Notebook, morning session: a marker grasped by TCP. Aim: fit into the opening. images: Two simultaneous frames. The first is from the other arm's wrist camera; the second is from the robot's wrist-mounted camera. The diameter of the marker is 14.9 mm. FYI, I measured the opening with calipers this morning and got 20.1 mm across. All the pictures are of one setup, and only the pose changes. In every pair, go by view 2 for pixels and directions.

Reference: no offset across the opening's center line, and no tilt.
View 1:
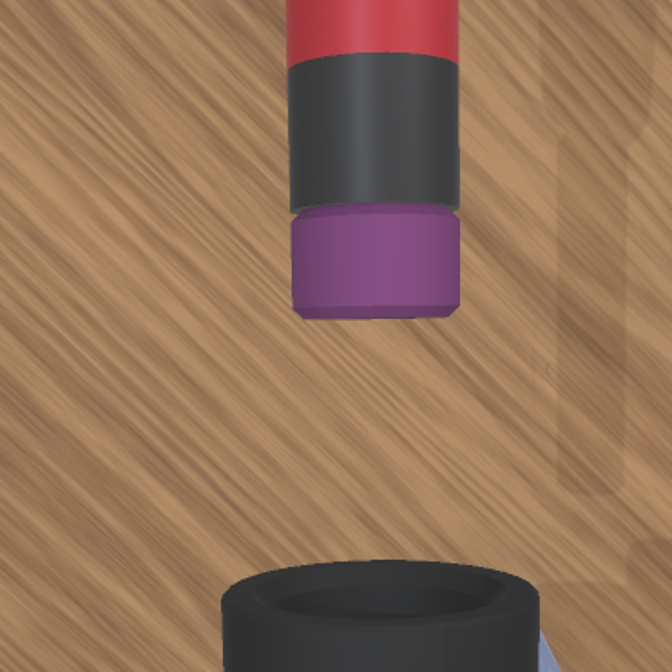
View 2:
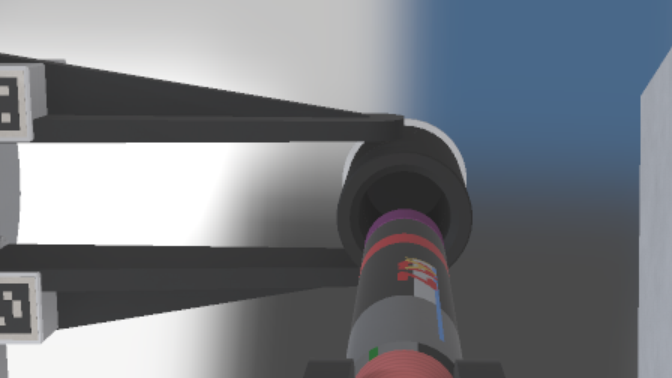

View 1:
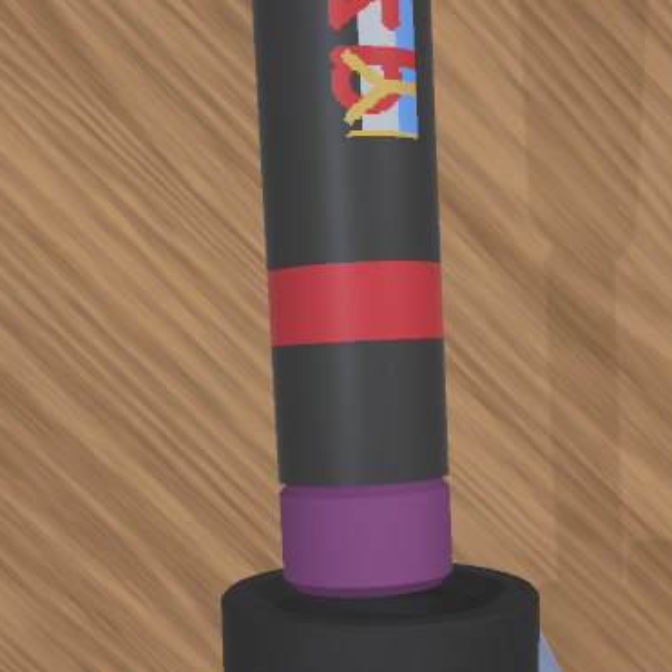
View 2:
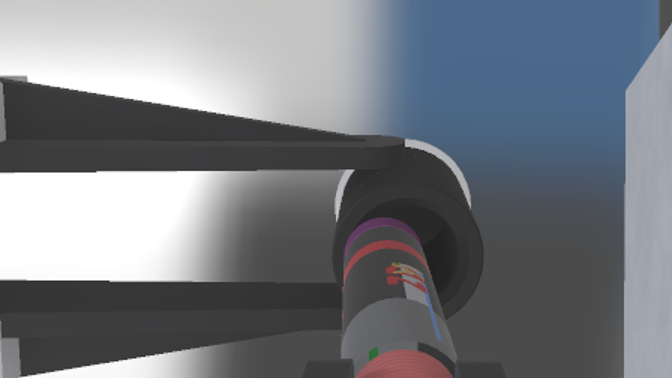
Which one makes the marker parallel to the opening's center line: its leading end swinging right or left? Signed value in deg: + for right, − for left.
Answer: 2
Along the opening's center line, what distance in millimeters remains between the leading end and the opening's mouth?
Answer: 1.6 mm
